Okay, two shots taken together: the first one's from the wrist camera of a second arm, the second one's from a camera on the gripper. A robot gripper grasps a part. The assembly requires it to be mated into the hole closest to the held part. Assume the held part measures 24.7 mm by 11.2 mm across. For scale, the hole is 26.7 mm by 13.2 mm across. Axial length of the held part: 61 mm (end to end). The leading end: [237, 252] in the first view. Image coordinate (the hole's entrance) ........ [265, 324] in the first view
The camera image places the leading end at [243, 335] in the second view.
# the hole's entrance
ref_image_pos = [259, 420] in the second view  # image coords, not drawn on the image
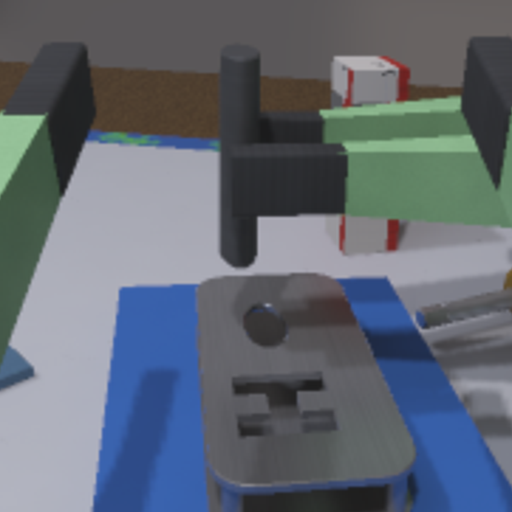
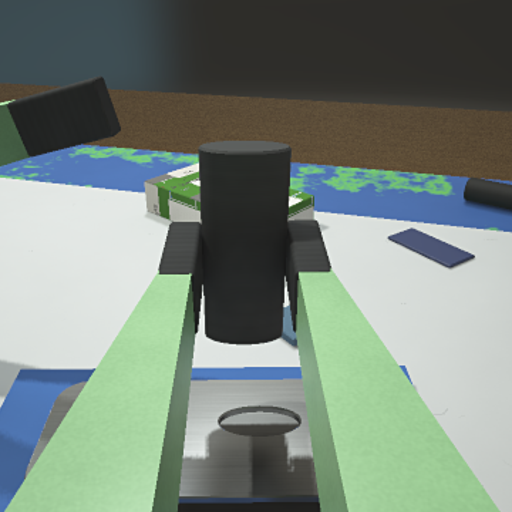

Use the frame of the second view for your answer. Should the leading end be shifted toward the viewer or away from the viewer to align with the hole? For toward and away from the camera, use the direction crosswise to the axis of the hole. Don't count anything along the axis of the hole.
Toward
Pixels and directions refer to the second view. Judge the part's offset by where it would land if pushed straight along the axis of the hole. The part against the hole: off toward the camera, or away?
away
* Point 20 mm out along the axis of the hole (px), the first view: [266, 266]
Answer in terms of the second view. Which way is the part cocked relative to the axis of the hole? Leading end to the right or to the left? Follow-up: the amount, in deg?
Left, 0.6°
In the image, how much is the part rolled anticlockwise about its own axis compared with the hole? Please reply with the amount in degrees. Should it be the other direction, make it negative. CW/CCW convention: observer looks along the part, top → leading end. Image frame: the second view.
0.0
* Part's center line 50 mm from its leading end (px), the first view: [239, 90]
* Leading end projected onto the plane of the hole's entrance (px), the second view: [244, 400]
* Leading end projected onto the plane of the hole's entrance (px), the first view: [236, 333]
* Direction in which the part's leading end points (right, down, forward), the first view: [-0.02, 0.97, 0.26]
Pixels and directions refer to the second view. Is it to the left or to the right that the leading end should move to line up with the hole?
Right
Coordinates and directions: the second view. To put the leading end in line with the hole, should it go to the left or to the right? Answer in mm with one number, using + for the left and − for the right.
-5.1
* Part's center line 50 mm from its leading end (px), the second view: [244, 186]
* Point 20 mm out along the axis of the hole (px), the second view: [260, 373]
